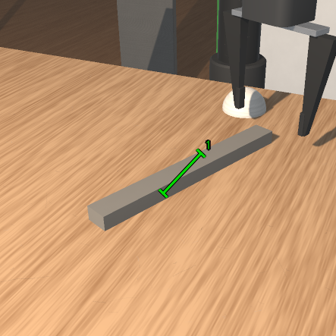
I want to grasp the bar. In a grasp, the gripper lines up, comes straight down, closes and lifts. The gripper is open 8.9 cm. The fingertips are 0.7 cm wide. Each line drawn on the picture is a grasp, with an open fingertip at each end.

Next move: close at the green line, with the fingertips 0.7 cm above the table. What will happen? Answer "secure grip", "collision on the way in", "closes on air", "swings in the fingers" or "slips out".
collision on the way in
